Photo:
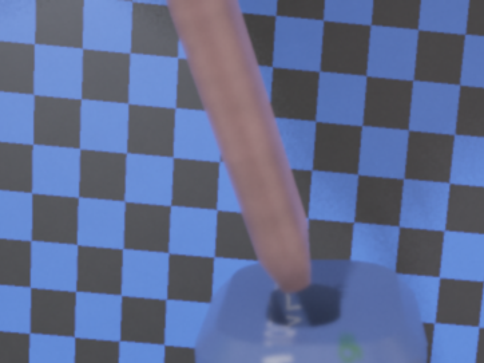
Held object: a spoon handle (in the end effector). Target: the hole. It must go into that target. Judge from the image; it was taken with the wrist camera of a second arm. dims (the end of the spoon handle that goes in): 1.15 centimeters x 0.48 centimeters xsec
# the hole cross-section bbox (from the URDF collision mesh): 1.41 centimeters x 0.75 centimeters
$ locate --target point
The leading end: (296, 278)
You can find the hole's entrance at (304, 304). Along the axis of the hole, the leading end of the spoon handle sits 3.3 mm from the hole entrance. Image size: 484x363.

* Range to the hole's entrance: 9.4 cm
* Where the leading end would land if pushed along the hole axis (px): (297, 310)
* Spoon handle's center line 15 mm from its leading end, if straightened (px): (292, 114)

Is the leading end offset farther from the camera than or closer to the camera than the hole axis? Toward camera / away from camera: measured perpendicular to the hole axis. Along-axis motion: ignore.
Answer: Closer

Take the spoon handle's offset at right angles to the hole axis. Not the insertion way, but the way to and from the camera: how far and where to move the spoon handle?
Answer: 1.8 mm farther from the camera

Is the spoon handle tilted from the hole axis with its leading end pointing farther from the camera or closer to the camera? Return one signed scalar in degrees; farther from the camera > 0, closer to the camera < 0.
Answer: 4
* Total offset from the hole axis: 0.0020 m
